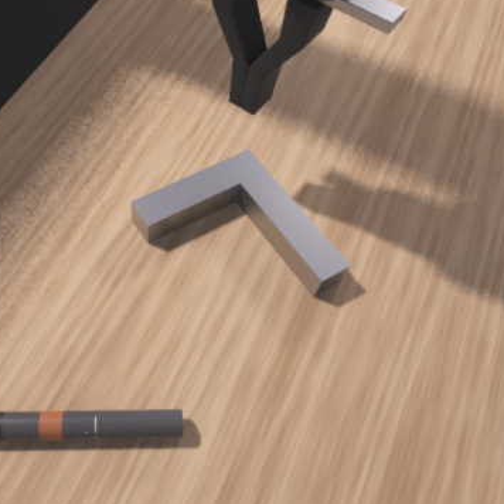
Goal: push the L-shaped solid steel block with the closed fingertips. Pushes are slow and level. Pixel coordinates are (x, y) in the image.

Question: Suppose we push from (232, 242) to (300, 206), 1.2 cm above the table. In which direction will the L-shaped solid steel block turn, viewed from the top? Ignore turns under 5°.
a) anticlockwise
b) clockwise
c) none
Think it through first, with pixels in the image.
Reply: In the image, it goes mostly right.
The center of mass is at (242, 212).
The push's line passes below the center of mass.
Pushing right, below the center of mass, turns it counterclockwise.
Answer: a
